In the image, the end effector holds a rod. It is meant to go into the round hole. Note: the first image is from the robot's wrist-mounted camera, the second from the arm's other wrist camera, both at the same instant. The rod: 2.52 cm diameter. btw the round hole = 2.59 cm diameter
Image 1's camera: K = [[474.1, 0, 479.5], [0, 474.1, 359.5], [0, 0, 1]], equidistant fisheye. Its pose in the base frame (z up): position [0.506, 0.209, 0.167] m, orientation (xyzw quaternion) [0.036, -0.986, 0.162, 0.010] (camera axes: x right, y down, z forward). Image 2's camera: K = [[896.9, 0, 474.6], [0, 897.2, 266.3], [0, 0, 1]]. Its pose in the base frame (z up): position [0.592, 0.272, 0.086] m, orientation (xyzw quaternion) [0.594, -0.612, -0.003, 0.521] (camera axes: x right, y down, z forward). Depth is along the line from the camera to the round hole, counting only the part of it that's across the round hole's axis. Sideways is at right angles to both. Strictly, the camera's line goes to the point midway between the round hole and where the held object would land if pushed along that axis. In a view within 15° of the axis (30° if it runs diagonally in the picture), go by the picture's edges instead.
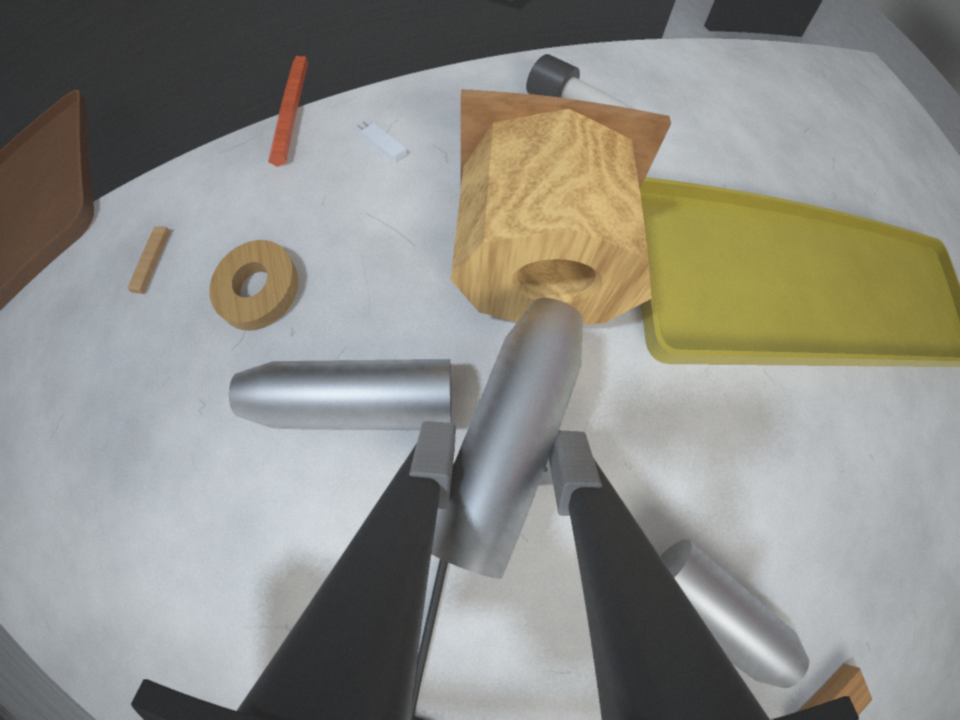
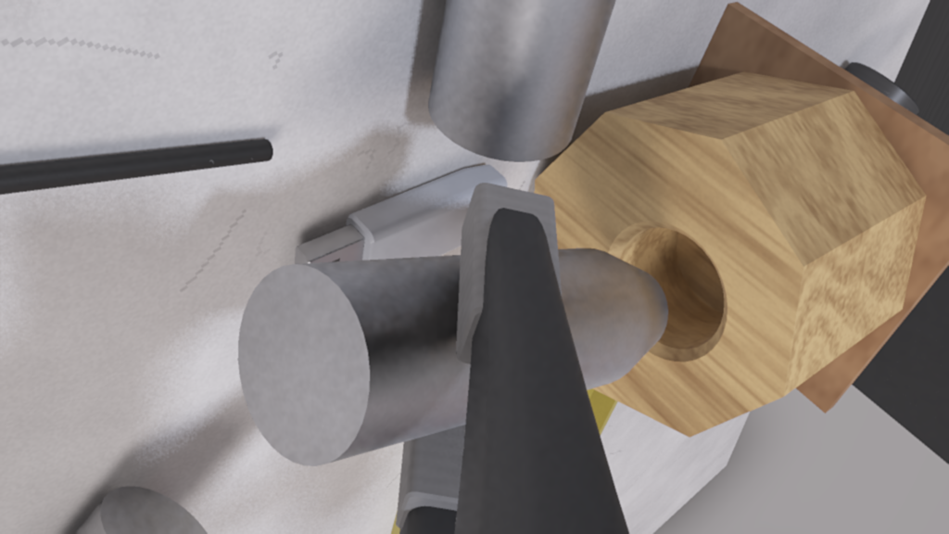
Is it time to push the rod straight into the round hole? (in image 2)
Not yet. Tilt the rod's rear end 9 degrees down in the image and 15 degrees away from the camera, pivoting on its tip. Then guide it straight in.
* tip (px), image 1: (557, 312)
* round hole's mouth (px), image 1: (556, 282)
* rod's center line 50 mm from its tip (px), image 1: (501, 460)
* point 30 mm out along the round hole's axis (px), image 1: (555, 370)
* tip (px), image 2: (628, 310)
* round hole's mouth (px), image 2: (662, 292)
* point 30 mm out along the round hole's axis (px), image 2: (562, 343)
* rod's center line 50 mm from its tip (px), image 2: (463, 337)
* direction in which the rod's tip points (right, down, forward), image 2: [0.63, -0.05, 0.77]
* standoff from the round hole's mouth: 11 mm
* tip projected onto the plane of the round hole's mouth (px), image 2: (661, 293)
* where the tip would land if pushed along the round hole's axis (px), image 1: (557, 282)
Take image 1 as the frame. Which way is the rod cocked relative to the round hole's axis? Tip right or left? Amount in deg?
right, 18 degrees
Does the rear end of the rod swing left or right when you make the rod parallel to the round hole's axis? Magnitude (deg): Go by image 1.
right, 18 degrees
